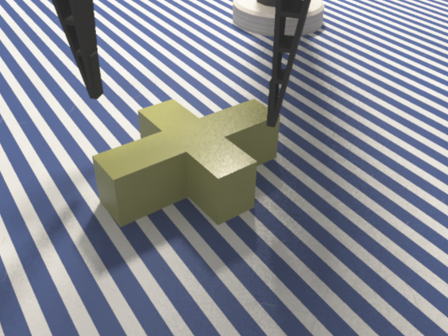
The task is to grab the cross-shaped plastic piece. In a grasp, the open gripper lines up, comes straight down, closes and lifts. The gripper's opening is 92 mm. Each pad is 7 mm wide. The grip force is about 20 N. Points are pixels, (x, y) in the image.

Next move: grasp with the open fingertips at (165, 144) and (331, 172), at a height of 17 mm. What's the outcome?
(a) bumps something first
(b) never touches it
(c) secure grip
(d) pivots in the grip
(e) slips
a
